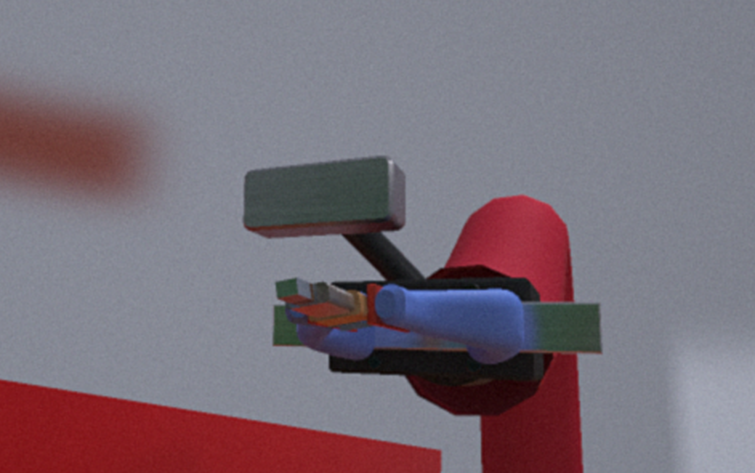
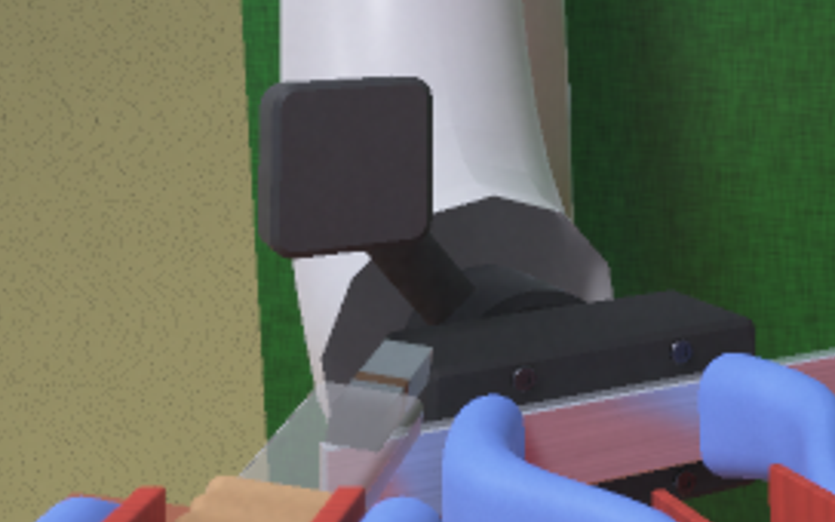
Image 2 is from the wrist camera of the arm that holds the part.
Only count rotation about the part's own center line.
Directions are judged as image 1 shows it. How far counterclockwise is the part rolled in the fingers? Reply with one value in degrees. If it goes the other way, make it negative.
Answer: 10
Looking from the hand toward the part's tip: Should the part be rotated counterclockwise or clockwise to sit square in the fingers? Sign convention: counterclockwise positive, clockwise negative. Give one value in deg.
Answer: 10
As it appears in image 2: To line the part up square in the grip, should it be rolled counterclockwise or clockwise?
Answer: counterclockwise
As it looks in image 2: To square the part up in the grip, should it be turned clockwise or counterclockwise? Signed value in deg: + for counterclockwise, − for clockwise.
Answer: 10
